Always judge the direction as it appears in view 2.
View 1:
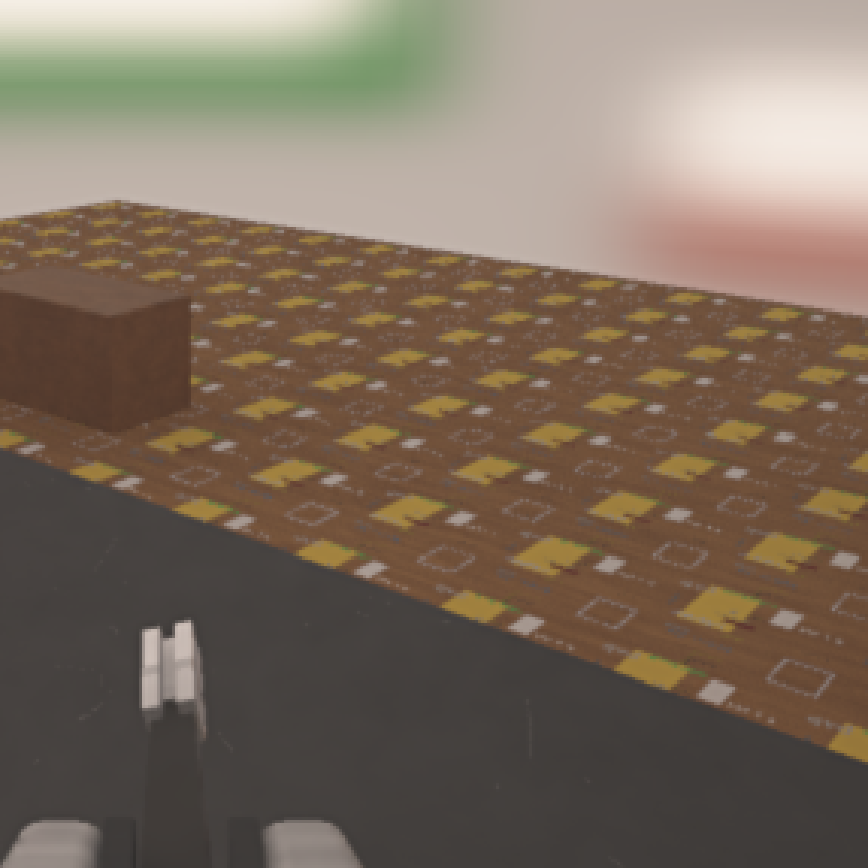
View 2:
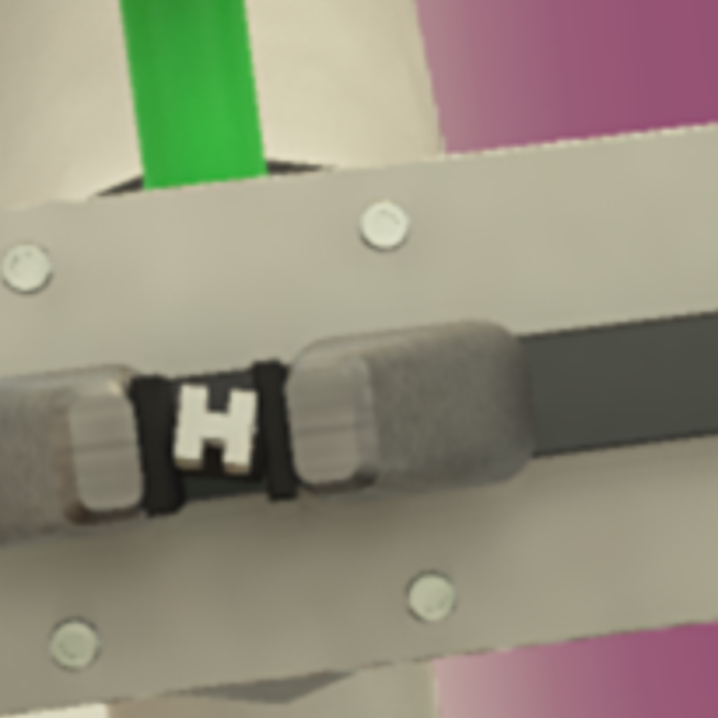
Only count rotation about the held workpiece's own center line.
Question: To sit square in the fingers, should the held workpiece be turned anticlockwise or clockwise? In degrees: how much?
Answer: anticlockwise, 13.2°
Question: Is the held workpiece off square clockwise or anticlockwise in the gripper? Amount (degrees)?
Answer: clockwise, 13.2°
